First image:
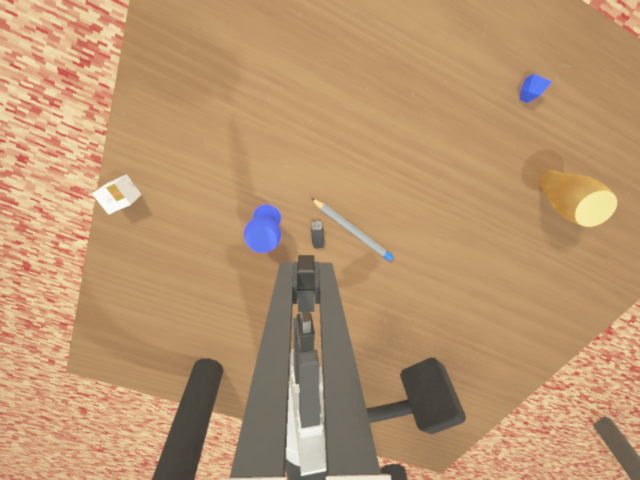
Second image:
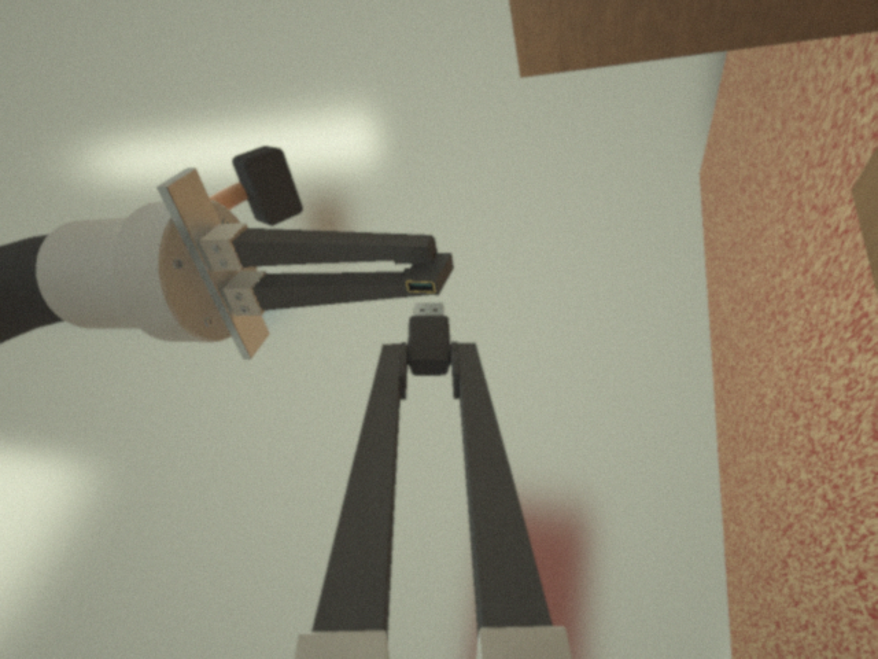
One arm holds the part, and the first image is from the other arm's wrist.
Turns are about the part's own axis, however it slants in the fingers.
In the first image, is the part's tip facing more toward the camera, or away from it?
Toward
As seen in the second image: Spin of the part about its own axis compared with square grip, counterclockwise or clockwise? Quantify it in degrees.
0°
